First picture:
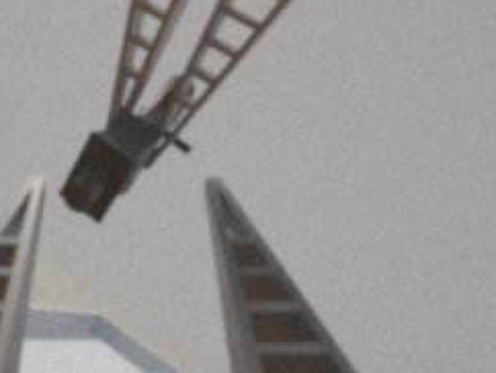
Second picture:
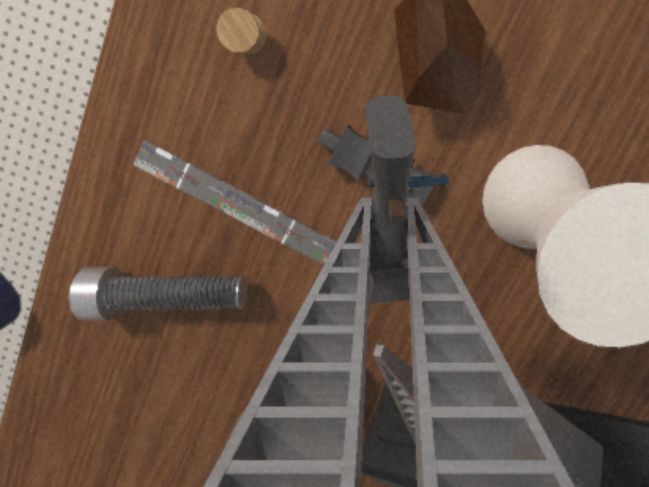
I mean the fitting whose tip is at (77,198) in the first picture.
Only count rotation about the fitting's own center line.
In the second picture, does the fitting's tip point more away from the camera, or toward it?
away
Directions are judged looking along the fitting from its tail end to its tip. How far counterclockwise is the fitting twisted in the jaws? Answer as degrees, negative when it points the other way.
7
